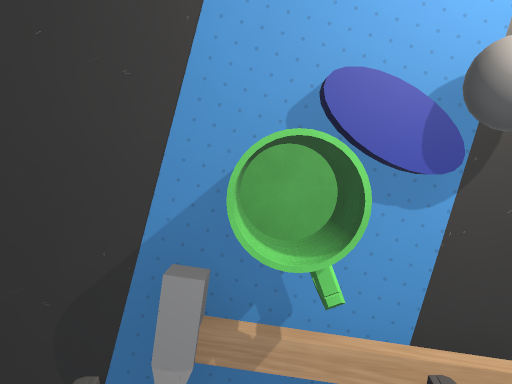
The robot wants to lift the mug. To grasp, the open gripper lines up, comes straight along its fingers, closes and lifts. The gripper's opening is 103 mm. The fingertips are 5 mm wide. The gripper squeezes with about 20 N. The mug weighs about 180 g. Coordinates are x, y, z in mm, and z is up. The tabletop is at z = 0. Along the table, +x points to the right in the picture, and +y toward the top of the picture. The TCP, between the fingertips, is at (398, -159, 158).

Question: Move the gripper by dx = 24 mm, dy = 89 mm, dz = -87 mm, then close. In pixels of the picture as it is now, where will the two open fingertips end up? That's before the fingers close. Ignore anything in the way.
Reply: (209, 127) and (404, 125)

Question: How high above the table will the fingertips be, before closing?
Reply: 71 mm

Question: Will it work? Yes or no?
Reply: No

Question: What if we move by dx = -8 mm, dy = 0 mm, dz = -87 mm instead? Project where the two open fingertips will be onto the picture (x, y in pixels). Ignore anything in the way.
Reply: (152, 291) and (341, 290)
